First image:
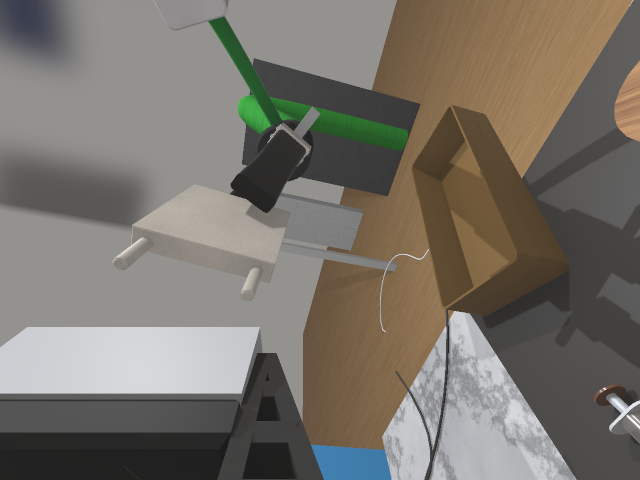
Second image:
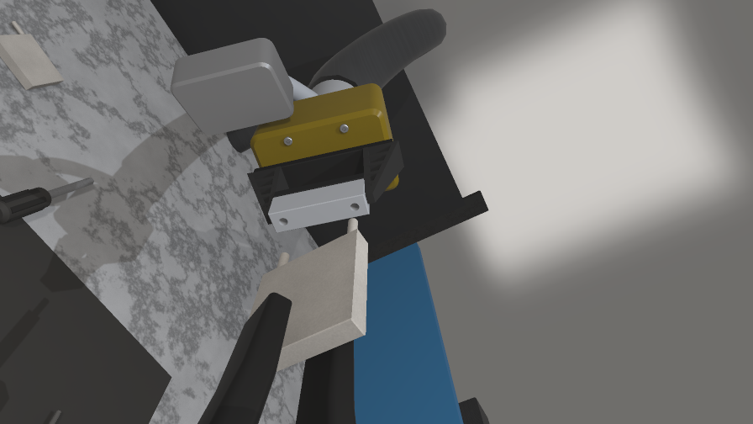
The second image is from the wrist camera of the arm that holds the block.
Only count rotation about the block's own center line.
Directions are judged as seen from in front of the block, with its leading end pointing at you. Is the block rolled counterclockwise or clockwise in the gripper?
counterclockwise

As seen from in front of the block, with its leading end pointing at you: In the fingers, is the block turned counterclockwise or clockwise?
counterclockwise

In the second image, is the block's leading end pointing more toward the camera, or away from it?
away

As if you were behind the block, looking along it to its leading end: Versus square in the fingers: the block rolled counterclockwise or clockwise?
clockwise

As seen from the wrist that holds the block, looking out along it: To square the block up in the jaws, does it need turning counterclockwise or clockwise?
counterclockwise
